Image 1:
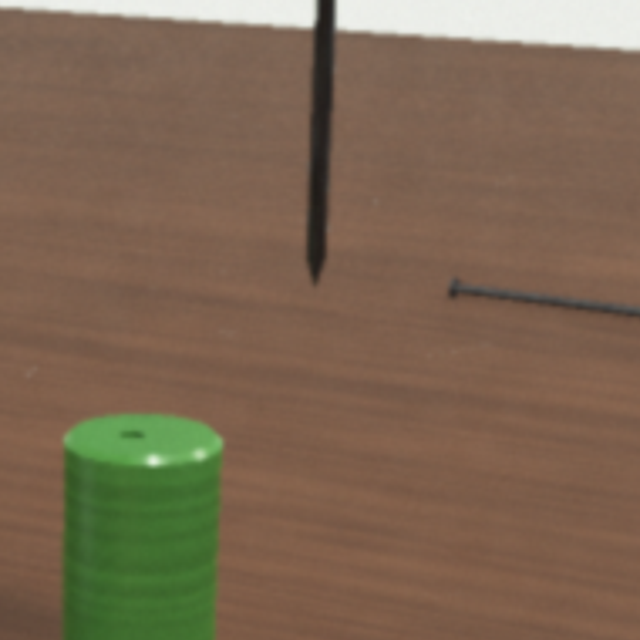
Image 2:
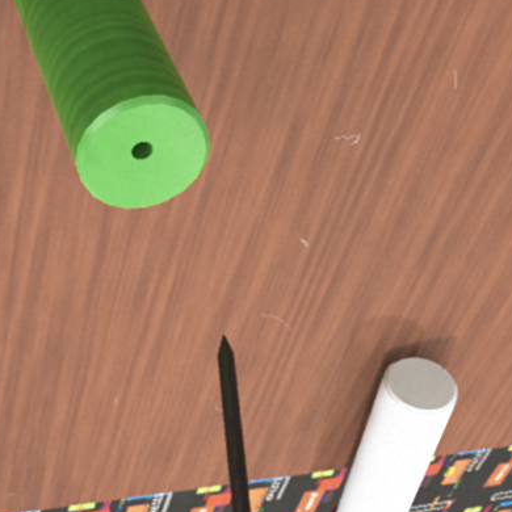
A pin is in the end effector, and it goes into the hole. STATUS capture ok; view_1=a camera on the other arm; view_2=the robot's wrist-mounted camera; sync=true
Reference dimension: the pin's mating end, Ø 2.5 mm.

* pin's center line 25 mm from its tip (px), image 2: [238, 478]
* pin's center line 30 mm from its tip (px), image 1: [324, 45]
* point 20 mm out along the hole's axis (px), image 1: [135, 276]
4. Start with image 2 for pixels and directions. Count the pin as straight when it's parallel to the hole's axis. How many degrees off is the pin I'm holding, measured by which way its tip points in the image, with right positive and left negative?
14°
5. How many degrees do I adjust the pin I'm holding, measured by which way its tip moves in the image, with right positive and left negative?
-14°
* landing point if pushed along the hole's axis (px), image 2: [185, 249]
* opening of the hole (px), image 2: [142, 150]
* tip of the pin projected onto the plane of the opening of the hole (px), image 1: [306, 433]
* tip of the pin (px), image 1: [314, 285]
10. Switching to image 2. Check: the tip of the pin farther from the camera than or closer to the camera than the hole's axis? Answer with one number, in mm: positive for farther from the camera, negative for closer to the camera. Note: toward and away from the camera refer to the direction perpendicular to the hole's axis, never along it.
22.1
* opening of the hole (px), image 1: [131, 434]
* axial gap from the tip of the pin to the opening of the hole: 18.9 mm
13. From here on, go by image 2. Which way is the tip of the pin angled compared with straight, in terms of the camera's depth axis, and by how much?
Away from the camera, 3°
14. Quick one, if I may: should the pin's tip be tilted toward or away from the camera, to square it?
Toward
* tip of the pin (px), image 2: [223, 335]
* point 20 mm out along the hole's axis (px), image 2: [184, 245]
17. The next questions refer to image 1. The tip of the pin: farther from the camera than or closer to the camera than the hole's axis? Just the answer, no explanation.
farther
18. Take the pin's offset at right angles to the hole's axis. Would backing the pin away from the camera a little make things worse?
Yes
